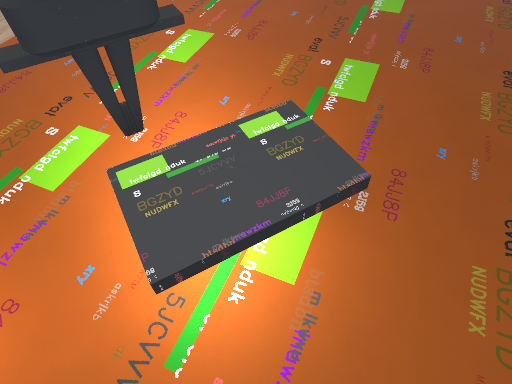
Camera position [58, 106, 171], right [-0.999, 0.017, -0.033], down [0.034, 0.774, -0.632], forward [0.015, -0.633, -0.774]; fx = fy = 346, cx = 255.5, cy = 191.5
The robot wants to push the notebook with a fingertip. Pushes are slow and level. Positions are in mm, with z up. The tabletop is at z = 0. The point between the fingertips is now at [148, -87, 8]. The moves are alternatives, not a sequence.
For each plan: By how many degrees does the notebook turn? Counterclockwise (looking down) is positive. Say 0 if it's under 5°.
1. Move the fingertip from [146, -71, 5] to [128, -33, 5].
14
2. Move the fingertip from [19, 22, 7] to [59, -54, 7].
19
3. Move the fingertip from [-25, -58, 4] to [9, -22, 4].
-14
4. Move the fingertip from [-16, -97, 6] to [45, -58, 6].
0
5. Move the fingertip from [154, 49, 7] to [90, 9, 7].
11
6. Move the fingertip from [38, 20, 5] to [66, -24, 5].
0
